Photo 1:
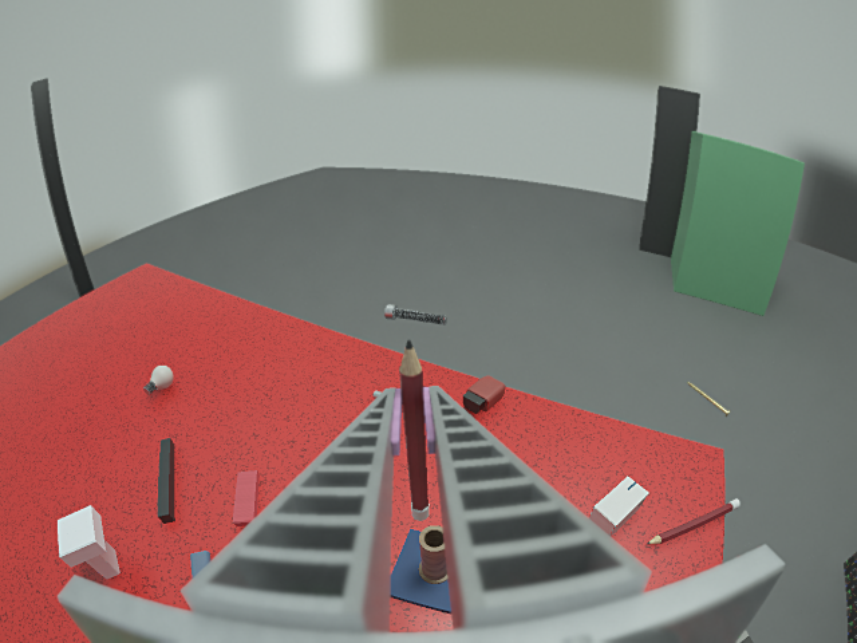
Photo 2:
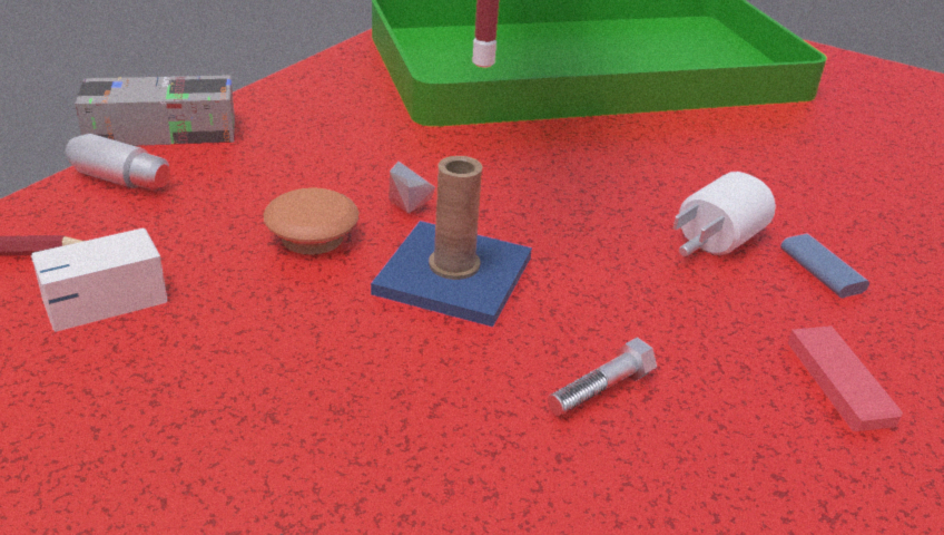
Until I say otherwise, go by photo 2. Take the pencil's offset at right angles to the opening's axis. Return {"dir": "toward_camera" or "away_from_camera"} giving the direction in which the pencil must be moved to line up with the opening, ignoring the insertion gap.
{"dir": "toward_camera"}

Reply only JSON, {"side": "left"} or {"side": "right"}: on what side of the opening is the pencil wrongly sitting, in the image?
{"side": "right"}

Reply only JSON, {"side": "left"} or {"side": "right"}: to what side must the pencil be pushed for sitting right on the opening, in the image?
{"side": "left"}
